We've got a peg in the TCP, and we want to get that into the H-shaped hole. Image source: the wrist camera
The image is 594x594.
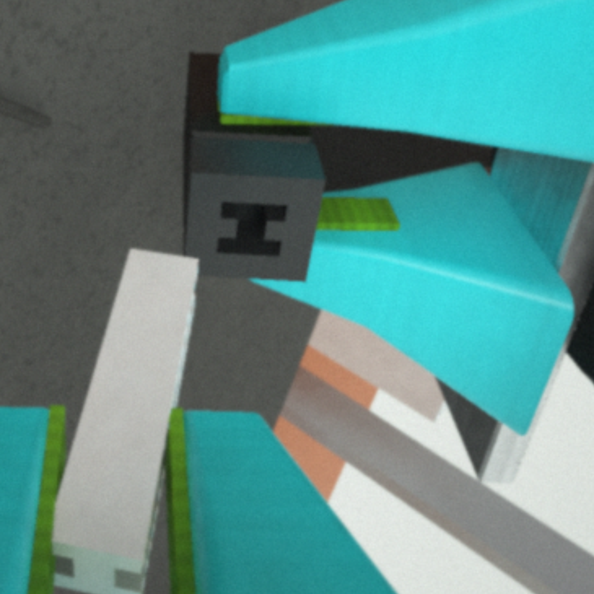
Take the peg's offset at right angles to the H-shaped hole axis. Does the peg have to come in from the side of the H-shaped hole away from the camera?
No
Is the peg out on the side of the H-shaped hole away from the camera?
No
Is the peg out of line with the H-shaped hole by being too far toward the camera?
Yes
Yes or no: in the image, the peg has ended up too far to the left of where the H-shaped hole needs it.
Yes
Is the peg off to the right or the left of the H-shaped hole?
It's off to the left.
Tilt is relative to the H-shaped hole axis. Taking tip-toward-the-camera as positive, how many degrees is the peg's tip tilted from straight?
5 degrees
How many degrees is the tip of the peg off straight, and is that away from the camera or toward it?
5°, toward the camera
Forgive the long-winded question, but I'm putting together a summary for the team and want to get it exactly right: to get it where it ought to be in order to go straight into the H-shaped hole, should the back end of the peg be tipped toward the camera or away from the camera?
Toward
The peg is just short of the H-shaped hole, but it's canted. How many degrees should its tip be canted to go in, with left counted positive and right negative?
+9°
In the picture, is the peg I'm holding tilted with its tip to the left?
No
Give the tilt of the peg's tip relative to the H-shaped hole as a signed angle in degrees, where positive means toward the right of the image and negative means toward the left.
+9°
